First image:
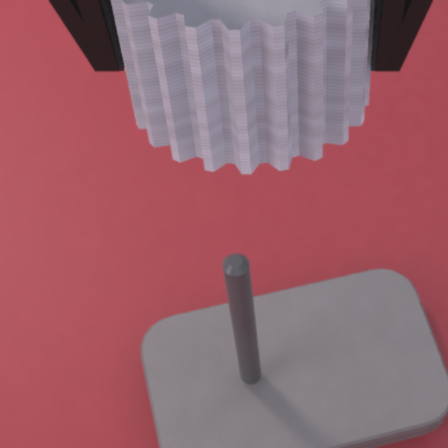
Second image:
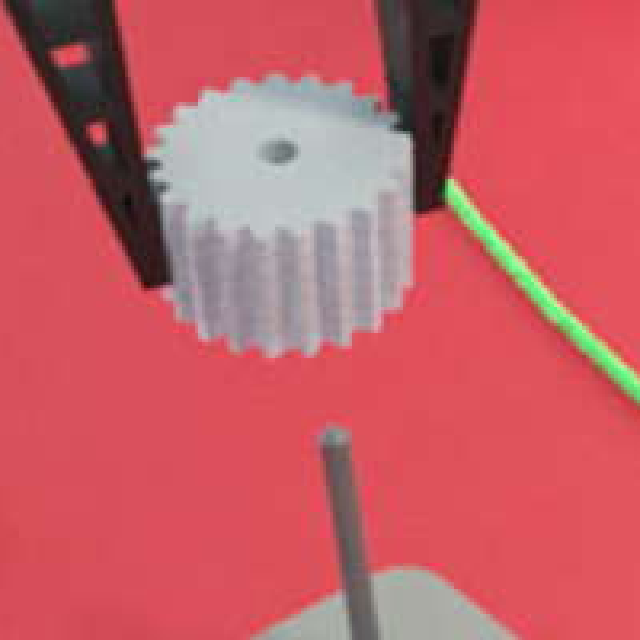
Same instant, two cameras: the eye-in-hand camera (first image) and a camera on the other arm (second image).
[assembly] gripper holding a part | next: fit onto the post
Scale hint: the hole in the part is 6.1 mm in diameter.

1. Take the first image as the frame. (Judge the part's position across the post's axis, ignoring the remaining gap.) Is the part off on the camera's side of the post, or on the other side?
the other side

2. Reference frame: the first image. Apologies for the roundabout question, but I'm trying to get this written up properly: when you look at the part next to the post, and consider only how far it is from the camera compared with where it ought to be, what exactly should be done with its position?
Move it closer to the camera

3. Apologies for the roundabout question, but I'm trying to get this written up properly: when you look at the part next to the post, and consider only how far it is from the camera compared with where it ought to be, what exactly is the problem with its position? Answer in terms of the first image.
It's too far from the camera

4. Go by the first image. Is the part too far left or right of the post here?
right

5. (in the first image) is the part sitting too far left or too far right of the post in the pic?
too far right

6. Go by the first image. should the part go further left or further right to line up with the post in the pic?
further left

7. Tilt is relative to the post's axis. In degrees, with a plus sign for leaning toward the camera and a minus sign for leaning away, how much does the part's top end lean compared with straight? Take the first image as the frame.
-12.6°

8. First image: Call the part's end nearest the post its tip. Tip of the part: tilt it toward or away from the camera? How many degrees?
Away, 12.6°
